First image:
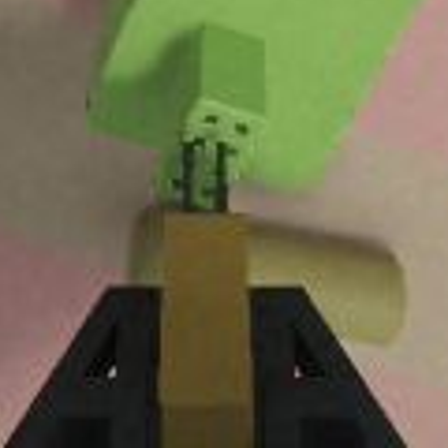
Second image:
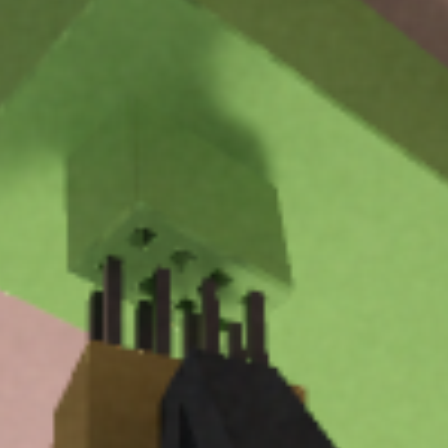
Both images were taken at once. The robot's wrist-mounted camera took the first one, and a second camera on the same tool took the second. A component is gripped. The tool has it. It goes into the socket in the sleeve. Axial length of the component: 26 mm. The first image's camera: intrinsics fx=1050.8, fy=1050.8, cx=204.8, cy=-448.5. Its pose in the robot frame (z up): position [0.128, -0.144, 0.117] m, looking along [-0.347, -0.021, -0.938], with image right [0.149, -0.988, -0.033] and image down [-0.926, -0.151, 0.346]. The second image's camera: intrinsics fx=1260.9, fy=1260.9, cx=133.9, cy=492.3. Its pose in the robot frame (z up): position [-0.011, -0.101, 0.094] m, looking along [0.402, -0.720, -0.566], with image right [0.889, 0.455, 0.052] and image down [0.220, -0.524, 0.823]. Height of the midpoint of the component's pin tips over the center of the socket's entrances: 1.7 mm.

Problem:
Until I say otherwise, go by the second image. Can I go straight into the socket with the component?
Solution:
No. Tilt the component's back end 3° right, pivoting on its tip. Turn it 20° clockwise, as seen from its back end. Move the component 0.6 mm right and 0.8 mm away from the camera. Then push it straight in.
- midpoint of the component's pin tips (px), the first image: [204, 178]
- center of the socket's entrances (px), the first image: [208, 158]
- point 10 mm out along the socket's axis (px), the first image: [205, 245]
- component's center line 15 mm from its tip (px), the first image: [204, 323]
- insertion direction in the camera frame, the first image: [0.03, -0.35, 0.94]
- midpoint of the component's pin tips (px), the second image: [175, 295]
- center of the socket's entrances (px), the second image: [183, 284]
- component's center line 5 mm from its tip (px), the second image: [177, 349]
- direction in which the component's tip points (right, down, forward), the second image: [0.00, -0.84, 0.55]
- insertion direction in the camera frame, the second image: [-0.05, -0.82, 0.57]
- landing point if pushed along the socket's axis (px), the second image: [174, 277]
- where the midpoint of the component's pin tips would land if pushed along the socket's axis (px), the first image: [204, 164]

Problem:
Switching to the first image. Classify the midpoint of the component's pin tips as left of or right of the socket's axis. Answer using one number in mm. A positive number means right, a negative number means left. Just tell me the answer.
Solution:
-0.4

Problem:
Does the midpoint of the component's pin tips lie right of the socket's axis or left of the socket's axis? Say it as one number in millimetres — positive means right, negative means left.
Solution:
-0.4
